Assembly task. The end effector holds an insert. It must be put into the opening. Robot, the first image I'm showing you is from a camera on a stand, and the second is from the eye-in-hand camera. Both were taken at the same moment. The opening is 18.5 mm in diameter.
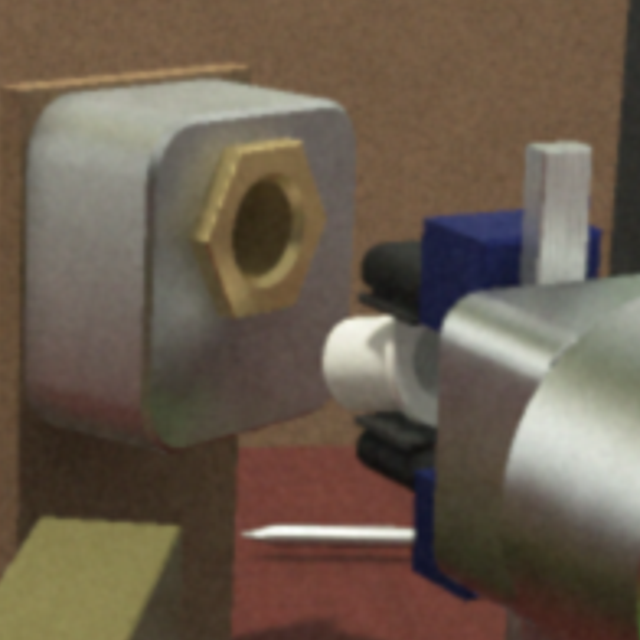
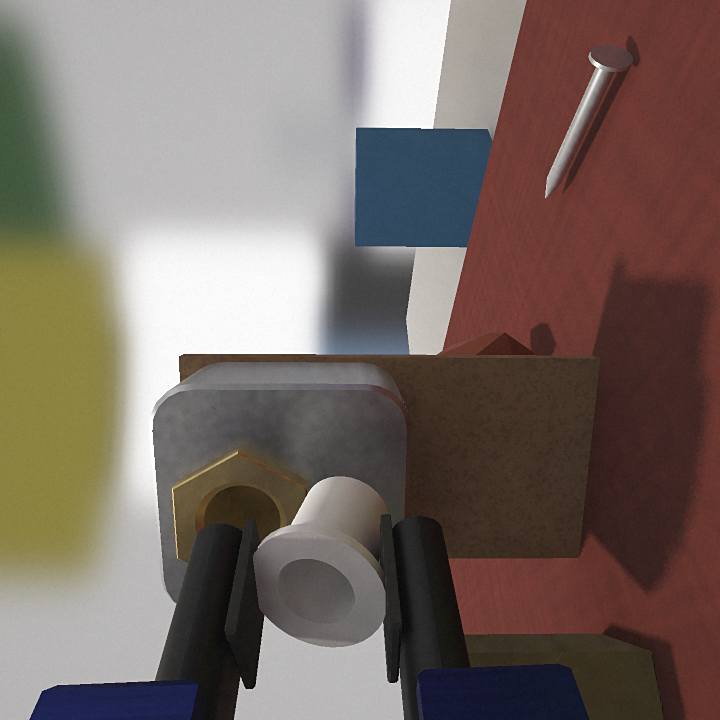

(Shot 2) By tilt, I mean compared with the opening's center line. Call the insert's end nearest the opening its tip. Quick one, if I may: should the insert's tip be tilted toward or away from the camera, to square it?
Away

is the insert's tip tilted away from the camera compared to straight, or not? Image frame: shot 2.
no

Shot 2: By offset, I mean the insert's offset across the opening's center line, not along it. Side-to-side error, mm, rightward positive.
22.2 mm

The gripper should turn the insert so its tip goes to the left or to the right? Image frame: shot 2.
So the tip goes to the left.

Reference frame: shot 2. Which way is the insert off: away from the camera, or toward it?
toward

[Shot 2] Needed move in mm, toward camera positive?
-15.8 mm
